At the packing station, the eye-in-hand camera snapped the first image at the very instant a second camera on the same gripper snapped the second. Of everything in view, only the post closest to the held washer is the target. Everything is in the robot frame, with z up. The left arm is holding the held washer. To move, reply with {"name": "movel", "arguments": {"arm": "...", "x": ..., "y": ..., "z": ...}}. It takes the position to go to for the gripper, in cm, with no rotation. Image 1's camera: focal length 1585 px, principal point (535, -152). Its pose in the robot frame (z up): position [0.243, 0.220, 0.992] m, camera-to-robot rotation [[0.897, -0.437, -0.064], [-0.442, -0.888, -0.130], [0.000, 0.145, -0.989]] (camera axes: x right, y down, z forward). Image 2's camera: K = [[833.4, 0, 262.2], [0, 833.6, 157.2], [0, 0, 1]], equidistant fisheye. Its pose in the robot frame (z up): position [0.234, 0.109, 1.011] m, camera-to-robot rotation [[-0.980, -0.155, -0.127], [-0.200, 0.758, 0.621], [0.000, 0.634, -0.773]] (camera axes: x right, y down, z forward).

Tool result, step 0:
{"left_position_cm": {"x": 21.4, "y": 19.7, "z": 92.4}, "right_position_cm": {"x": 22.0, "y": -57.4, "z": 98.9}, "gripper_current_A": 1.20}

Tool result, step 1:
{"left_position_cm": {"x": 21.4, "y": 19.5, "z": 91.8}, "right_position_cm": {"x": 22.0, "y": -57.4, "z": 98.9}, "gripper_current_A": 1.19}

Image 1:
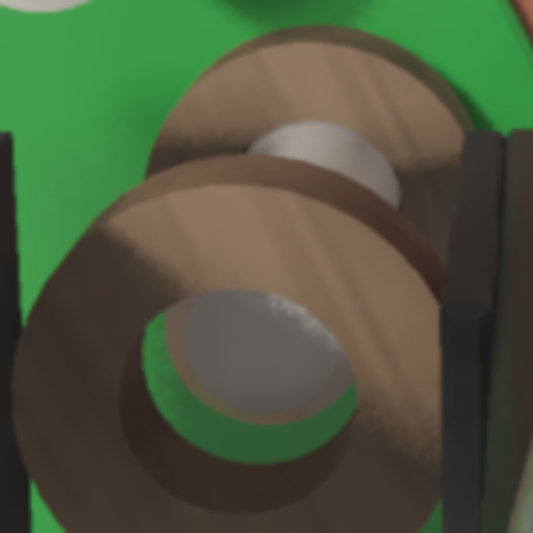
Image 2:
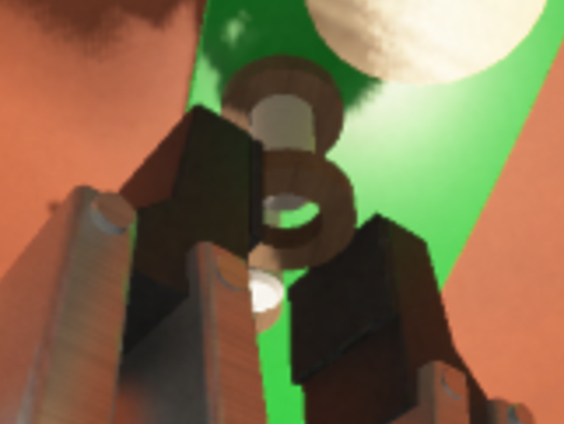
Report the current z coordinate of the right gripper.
98.9 cm
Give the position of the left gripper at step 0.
{"x": 21.4, "y": 19.7, "z": 92.4}
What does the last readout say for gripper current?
1.19 A
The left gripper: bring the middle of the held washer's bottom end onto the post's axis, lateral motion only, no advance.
{"name": "movel", "arguments": {"arm": "left", "x": 21.4, "y": 19.5, "z": 91.8}}
